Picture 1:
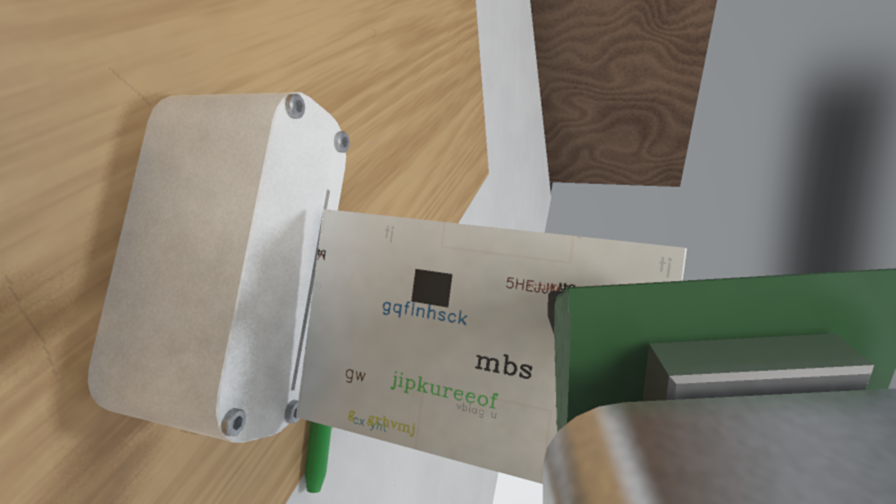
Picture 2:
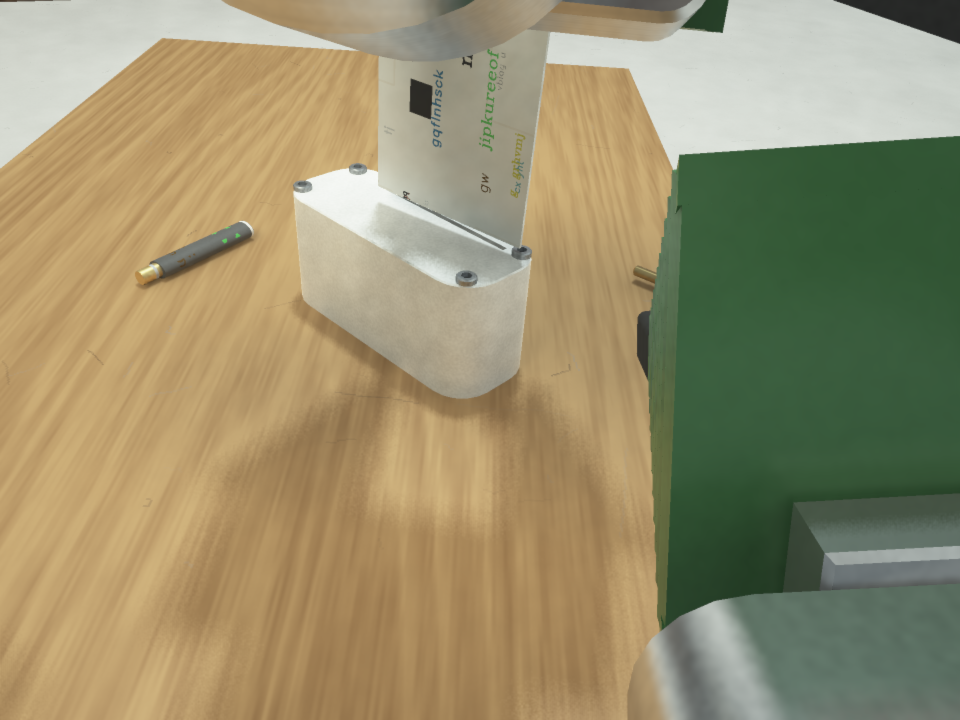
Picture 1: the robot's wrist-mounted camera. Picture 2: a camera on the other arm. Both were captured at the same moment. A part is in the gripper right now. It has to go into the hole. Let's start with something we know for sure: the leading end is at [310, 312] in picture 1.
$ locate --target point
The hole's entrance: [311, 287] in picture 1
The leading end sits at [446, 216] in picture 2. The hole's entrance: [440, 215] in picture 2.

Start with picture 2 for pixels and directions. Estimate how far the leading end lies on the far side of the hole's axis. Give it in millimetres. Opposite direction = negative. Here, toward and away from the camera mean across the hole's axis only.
-7.8
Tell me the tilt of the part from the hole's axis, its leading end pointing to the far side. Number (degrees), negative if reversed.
2
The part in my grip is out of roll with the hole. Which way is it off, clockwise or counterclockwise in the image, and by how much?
Counterclockwise, by 8°.
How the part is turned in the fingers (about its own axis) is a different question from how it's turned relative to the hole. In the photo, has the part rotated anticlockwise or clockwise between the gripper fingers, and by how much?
It has rotated 27° clockwise between the fingers.
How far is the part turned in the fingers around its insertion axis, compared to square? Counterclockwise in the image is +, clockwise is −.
-27°
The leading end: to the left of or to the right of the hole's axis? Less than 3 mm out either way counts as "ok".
ok
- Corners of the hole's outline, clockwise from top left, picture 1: [326, 190], [329, 192], [295, 388], [290, 388]
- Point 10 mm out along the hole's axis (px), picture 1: [343, 291]
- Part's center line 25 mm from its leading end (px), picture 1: [397, 329]
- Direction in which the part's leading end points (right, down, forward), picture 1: [-0.93, -0.12, 0.34]
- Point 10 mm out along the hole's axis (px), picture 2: [441, 186]
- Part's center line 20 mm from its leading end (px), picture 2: [450, 153]
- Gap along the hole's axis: 4.0 mm
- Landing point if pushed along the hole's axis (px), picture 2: [445, 227]
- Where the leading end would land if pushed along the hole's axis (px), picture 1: [297, 310]
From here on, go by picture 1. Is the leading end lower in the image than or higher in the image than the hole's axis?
Lower
